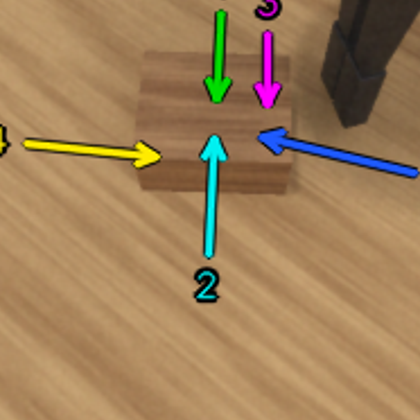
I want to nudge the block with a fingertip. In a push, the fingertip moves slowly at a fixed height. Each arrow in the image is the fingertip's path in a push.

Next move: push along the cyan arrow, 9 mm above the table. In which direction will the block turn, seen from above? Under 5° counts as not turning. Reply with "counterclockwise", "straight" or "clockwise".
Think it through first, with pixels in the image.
The push goes from (208, 254) to (214, 139).
In the image, it goes mostly up.
The center of mass is at (215, 123).
The push's line passes through the center of mass.
Pushing up, through the center of mass, slides it with almost no turn.
Answer: straight
